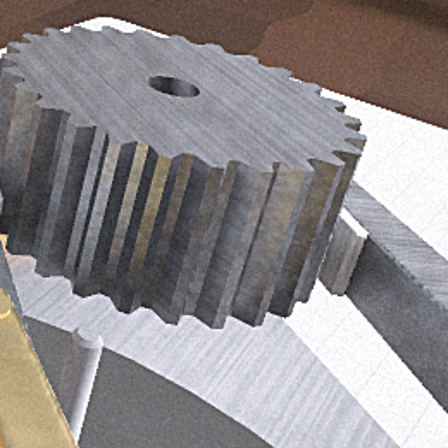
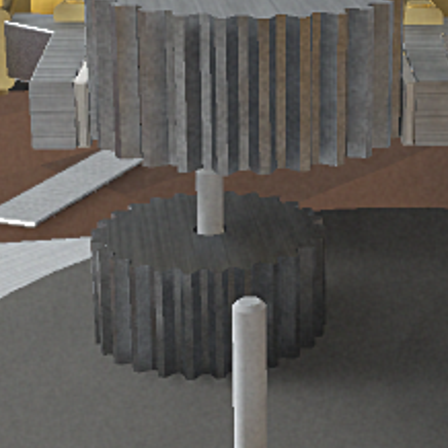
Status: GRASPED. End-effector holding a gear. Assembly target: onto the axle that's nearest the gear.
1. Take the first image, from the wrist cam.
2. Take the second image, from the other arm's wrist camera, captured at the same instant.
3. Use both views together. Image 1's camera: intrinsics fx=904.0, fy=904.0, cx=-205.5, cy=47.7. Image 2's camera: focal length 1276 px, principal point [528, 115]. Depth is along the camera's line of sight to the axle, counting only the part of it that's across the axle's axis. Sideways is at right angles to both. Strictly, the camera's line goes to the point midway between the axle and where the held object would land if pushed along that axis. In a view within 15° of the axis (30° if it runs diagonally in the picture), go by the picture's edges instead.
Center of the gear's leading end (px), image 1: [136, 223]
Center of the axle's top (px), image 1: [88, 334]
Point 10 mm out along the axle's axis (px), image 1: [101, 283]
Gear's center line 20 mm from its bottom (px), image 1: [170, 97]
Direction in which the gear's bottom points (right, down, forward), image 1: [-0.09, 0.92, 0.37]
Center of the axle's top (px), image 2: [249, 301]
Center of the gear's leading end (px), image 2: [249, 126]
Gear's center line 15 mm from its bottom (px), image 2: [248, 30]
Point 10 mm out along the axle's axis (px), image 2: [248, 240]
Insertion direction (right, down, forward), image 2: [-0.05, 0.96, 0.27]
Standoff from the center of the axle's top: 25.7 mm
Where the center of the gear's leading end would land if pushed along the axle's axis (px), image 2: [251, 282]
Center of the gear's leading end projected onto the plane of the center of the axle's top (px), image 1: [99, 364]
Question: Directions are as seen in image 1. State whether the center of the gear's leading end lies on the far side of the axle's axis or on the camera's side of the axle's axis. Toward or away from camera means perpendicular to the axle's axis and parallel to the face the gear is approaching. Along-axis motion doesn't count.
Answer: Camera's side
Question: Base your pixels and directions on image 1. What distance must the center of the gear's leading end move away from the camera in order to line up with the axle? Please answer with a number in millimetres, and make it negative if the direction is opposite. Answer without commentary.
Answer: +6.7
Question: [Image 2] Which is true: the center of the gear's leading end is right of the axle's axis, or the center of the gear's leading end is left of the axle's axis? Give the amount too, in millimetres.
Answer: Right, 0.4 mm
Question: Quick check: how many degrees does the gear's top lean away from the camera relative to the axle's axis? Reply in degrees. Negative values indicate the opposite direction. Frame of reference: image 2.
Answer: 0
